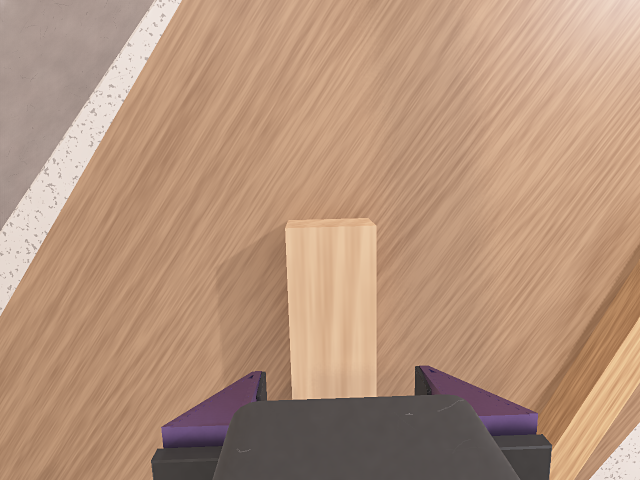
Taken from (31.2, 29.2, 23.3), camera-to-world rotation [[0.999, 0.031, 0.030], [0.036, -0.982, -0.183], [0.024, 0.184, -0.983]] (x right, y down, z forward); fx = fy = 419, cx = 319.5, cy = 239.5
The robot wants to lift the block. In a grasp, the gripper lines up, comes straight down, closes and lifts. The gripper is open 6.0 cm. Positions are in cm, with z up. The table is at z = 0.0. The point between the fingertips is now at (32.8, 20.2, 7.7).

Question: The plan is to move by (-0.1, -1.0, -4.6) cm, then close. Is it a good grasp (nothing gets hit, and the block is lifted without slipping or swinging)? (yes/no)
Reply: no

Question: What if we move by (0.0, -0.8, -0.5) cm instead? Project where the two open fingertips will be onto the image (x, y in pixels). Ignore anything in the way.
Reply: (267, 400) and (410, 395)

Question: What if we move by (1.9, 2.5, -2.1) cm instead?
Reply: (314, 314) and (448, 310)

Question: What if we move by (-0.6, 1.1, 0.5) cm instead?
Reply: (249, 371) and (404, 365)

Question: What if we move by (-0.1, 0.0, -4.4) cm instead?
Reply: (273, 343) and (391, 340)

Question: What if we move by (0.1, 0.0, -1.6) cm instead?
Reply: (272, 370) and (407, 365)

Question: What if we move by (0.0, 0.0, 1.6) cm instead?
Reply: (262, 413) and (424, 407)
